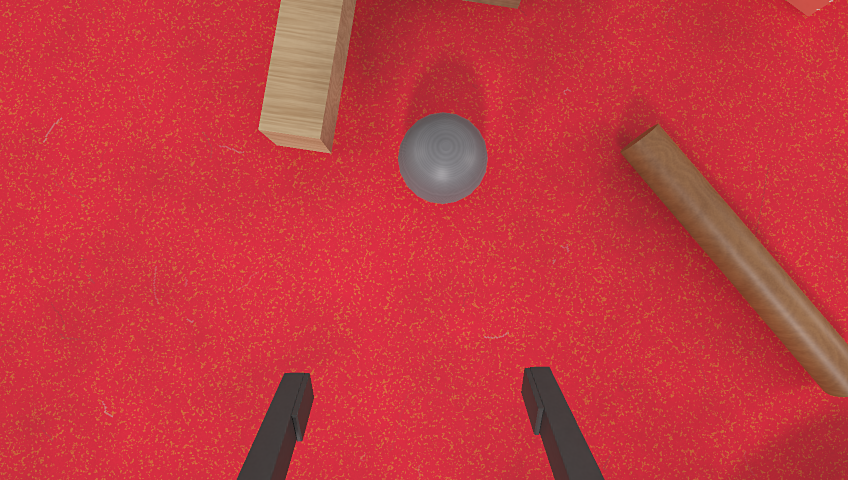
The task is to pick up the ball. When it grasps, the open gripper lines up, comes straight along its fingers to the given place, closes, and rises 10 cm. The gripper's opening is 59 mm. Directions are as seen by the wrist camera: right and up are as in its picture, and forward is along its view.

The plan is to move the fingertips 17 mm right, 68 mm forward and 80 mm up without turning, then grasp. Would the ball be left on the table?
No

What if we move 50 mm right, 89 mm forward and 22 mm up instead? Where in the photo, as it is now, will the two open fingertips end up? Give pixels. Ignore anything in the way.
(462, 276) and (579, 273)

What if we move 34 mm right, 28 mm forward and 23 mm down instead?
(431, 421) and (598, 417)
